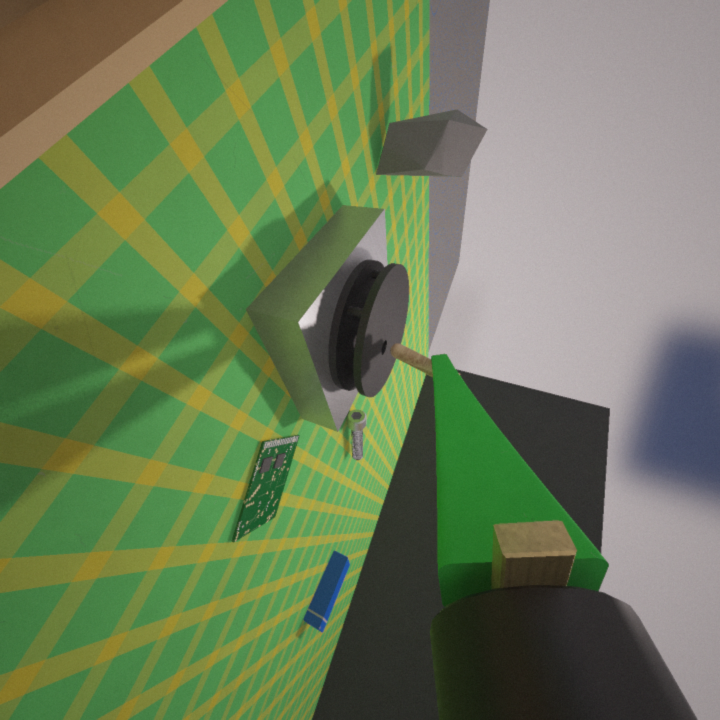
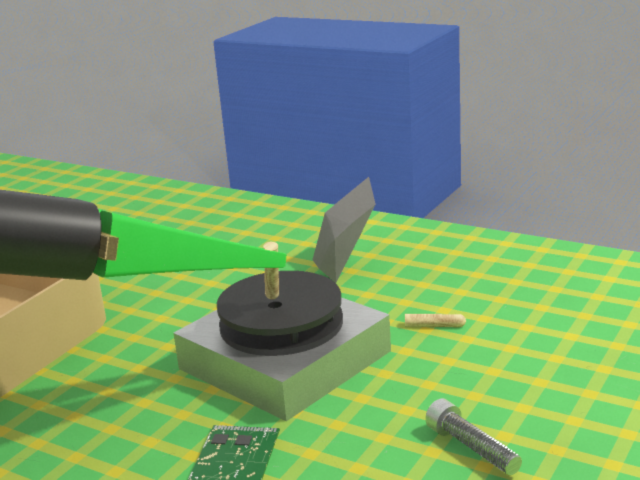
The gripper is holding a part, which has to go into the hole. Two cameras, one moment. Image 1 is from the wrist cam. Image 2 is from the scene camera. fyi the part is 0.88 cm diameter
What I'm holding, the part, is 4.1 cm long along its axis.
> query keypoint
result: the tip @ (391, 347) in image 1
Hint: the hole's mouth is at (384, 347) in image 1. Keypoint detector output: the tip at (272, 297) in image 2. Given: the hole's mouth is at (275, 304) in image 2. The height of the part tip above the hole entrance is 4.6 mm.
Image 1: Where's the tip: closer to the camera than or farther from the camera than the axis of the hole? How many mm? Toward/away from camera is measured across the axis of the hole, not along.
1 mm closer
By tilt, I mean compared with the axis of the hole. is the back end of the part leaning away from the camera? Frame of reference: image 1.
yes
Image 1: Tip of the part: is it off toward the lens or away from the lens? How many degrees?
Toward the lens, 5°
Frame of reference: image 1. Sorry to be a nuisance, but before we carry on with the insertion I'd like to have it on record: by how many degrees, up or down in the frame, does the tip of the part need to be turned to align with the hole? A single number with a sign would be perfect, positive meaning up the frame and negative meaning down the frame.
-13°
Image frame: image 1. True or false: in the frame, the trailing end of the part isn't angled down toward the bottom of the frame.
False
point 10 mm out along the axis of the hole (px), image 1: (400, 351)
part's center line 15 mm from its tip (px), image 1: (414, 359)
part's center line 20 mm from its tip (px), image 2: (271, 273)
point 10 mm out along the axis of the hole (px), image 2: (273, 290)
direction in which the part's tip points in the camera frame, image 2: [-0.01, 0.80, 0.61]
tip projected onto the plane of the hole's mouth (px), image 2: (272, 304)
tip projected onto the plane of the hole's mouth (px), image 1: (383, 345)
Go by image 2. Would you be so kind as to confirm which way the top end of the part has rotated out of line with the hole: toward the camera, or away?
Toward
